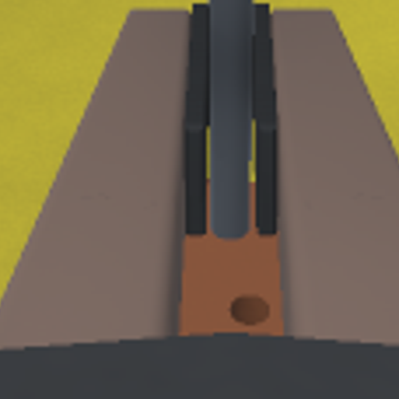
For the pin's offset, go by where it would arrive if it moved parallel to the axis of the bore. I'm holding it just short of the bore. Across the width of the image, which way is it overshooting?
To the left.
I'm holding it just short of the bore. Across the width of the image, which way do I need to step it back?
To the right.
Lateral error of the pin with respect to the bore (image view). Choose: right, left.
Left
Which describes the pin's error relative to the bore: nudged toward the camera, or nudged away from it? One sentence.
It's nudged toward the camera.
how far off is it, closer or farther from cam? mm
closer, 1.2 mm
